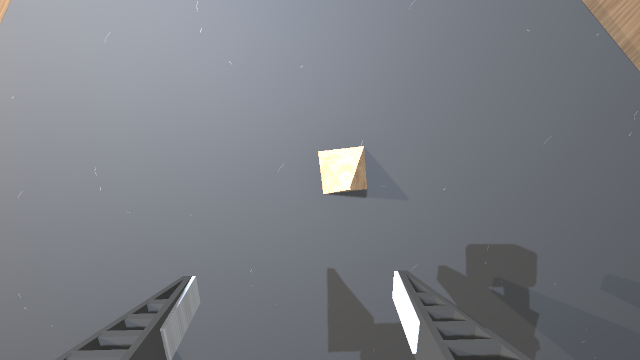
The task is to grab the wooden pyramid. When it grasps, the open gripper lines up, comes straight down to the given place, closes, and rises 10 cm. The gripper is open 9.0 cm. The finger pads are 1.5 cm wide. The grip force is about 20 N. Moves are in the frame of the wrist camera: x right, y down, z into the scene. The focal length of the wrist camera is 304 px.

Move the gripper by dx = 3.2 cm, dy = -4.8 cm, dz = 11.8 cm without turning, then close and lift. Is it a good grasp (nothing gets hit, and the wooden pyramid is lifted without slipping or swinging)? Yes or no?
No
